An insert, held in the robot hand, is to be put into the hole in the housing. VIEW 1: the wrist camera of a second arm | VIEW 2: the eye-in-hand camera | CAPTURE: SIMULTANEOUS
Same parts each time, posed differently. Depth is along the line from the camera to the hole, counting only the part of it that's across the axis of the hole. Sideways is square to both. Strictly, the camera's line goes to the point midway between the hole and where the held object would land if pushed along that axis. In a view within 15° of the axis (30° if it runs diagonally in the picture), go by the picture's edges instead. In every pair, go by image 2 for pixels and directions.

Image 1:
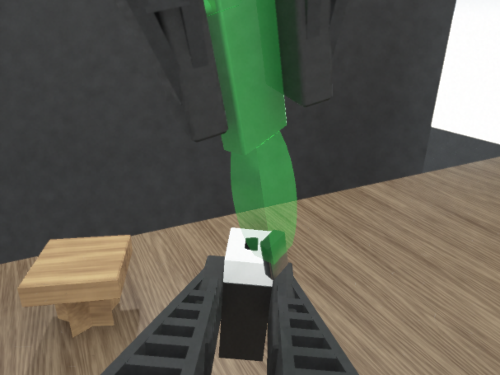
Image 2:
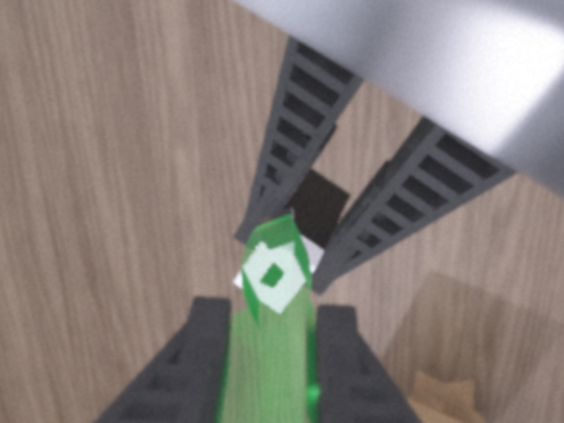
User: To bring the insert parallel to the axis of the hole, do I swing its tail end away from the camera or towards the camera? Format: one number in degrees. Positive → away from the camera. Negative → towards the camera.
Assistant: 11.0
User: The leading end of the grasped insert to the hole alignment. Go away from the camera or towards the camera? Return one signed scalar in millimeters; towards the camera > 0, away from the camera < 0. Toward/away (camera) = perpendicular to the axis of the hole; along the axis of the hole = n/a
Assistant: -15.7
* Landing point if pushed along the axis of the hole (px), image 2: [287, 206]
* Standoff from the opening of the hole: 4.2 mm

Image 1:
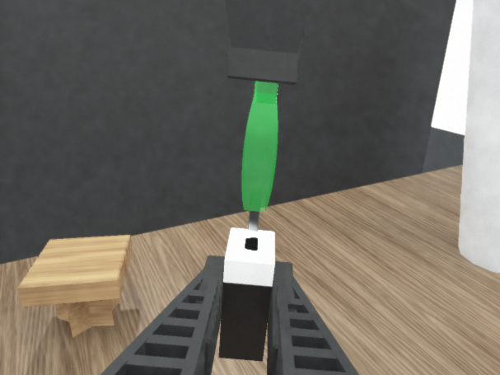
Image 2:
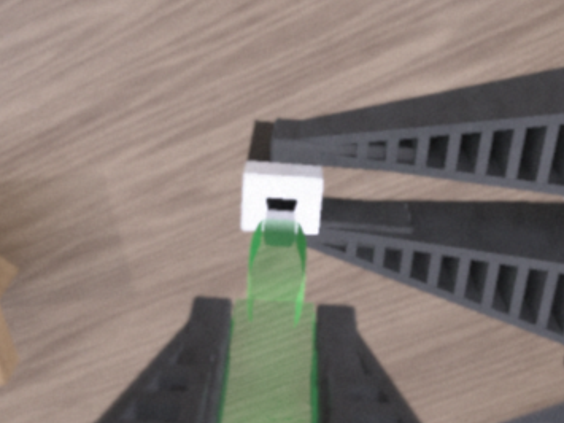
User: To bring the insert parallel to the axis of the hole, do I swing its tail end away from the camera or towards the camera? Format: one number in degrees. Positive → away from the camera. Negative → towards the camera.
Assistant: 0.0
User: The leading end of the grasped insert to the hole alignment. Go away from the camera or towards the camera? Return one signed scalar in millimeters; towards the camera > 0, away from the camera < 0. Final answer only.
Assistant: 0.0
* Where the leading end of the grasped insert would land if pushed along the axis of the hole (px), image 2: [281, 205]
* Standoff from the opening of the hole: 5.0 mm

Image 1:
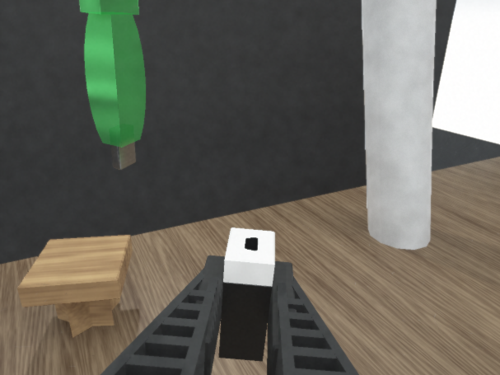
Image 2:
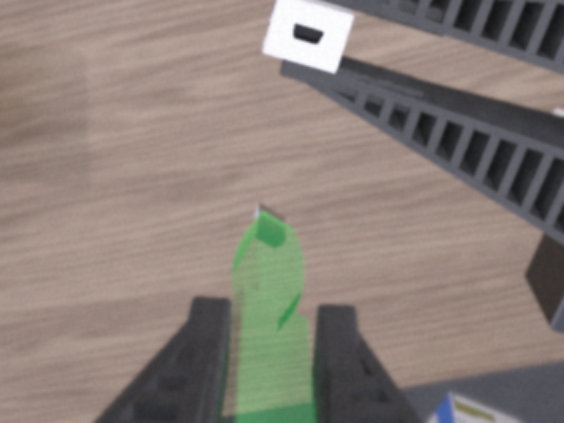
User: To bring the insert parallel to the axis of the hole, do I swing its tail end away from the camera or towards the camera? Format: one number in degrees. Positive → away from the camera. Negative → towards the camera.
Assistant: -0.7
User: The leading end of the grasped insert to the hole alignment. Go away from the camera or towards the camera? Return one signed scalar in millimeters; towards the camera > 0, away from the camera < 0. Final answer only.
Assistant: 28.8
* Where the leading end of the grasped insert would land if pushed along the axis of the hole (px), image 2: [273, 174]
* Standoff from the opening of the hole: 17.9 mm

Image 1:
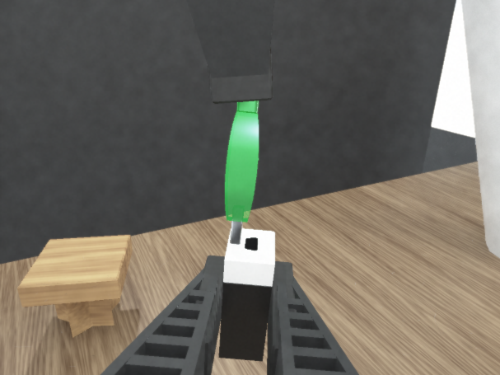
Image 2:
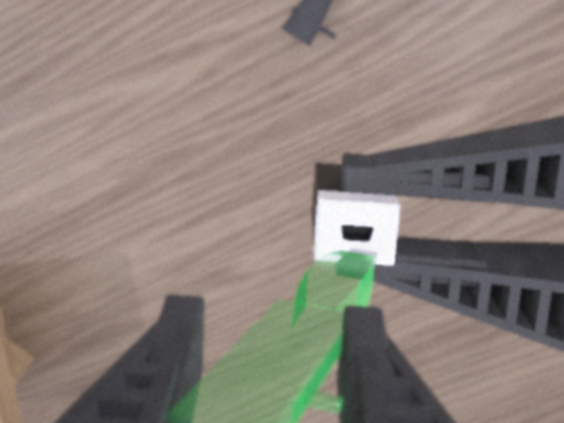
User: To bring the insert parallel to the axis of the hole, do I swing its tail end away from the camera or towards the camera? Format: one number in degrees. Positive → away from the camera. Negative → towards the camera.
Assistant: 6.6
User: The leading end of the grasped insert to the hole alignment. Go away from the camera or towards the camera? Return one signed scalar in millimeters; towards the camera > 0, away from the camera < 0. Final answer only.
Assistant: 4.1
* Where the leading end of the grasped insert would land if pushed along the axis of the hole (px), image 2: [363, 253]
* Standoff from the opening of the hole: 1.0 mm
